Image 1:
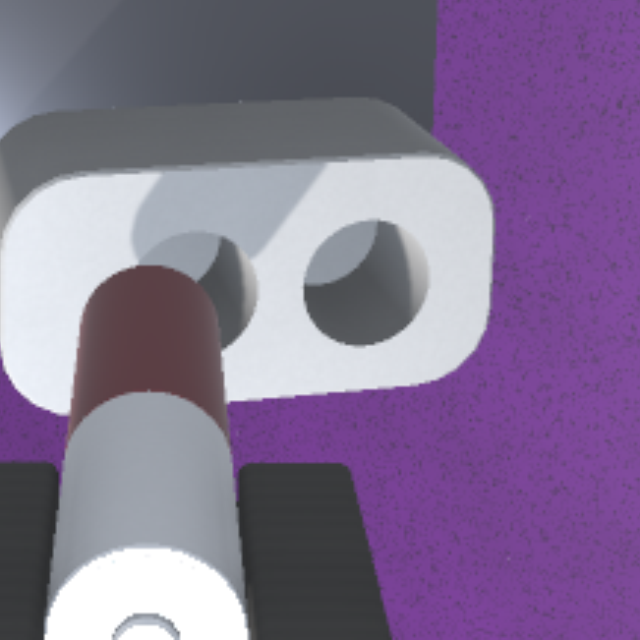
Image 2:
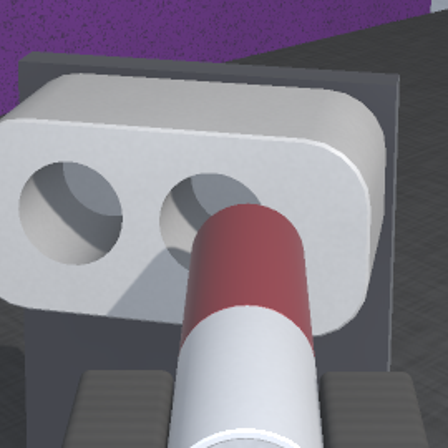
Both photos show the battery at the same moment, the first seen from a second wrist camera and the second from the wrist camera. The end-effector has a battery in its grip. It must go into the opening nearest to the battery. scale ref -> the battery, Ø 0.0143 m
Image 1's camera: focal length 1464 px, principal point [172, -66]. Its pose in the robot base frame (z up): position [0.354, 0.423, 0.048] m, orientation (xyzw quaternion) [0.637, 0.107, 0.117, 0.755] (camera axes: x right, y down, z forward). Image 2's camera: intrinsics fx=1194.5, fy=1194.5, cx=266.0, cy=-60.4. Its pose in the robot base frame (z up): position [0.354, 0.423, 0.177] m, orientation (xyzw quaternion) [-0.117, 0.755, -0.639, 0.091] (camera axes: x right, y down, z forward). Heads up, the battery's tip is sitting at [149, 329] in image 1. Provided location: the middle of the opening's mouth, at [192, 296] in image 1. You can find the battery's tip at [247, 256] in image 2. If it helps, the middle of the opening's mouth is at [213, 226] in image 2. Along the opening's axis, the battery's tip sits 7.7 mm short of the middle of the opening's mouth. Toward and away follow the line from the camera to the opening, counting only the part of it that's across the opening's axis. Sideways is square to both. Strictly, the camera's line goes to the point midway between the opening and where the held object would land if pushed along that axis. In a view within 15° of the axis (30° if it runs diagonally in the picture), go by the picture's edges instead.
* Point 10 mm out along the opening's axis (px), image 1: [213, 336]
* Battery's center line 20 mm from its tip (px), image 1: [148, 425]
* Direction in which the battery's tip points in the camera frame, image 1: [-0.01, -0.17, 0.99]
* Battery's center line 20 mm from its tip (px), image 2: [246, 334]
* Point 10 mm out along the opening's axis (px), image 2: [195, 257]
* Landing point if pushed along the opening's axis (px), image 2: [259, 231]
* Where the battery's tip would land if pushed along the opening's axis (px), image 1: [136, 298]
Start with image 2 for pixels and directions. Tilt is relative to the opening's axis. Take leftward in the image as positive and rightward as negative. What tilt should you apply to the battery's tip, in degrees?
-10°
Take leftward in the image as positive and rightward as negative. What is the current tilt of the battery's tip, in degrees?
10°
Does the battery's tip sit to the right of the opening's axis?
Yes
